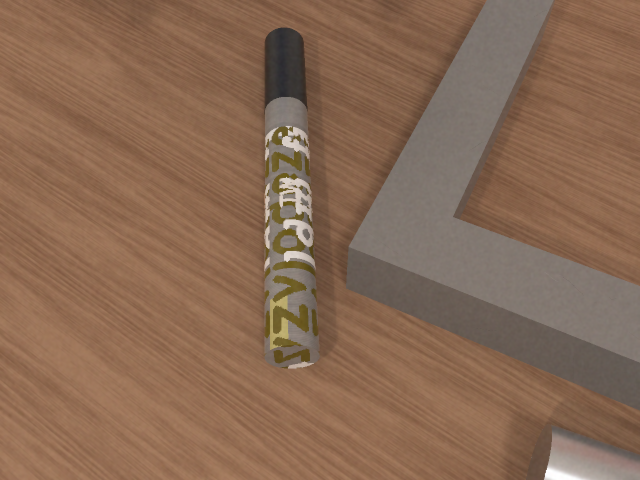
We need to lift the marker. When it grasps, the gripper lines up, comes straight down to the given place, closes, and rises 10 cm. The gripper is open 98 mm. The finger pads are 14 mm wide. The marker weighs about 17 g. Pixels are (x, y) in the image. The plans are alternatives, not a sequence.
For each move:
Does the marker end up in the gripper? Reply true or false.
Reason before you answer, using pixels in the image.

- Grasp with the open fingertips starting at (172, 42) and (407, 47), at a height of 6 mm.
Way in: clear.
The fingers overlap it by 11 mm from their tips.
Width at the pads: 15 mm
Once gripped, the pads press on it head-on.
Weight: about 17 g
Center of mass: (287, 172), 68 mm horizontally from the middle of where it's gripped
The pads can hold that.
Answer: true

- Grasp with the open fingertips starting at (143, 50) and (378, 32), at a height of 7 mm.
Way in: clear.
The fingers overlap it by 9 mm from their tips.
Width at the pads: 15 mm
Once gripped, the pads press on it head-on.
Weight: about 17 g
Center of mass: (287, 172), 69 mm horizontally from the middle of where it's gripped
The pads can hold that.
Answer: true

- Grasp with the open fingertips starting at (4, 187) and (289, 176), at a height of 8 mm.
Way in: a finger hits the marker at (289, 145).
Answer: false

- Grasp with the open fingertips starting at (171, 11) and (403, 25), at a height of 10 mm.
Way in: clear.
Between the pads: nothing. They close 5 mm to the side of it.
Answer: false
